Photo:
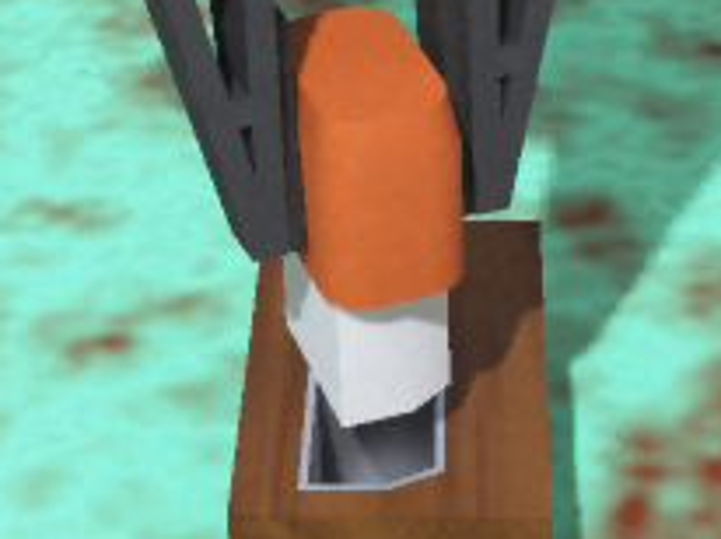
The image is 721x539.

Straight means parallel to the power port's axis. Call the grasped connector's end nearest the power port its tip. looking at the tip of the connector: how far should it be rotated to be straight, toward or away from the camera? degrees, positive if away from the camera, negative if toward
-3°
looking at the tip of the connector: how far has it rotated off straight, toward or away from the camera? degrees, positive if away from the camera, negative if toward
+3°
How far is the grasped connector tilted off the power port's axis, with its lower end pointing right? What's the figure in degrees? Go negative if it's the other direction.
0
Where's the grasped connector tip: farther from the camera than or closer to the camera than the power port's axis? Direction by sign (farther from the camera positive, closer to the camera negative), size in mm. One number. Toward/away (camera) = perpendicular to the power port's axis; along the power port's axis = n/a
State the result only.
3
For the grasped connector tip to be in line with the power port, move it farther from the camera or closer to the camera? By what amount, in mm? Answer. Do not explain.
closer, 3 mm
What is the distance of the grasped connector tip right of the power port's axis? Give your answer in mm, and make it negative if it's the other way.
0
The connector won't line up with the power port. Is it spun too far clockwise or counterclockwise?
It's spun 21° too far counterclockwise.
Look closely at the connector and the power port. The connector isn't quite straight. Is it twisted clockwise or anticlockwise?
anticlockwise
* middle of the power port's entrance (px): (373, 428)
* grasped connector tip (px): (371, 362)
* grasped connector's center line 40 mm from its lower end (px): (358, 65)
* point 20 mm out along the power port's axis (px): (368, 283)
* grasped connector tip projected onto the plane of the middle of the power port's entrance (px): (372, 413)
